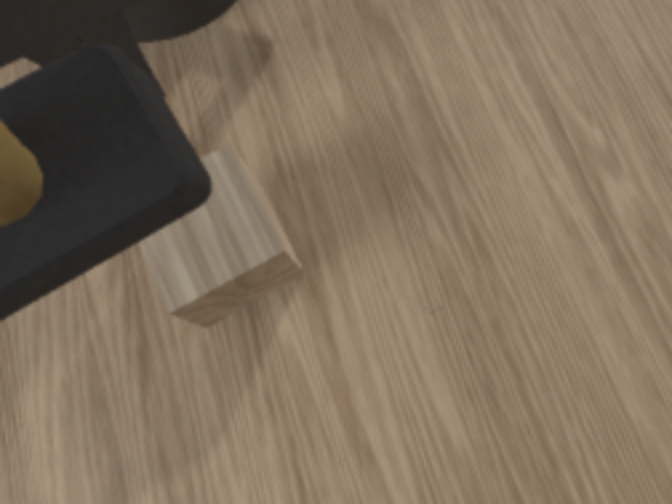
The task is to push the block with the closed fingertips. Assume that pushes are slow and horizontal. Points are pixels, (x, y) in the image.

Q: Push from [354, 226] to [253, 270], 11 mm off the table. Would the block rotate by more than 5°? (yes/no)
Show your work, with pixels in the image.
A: In the image, it goes mostly left.
The center of mass is at [218, 238]. Projected to the push's height, it's at [224, 243].
The push's line passes below the center of mass.
Pushing left, below the center of mass, turns it clockwise.
Answer: yes
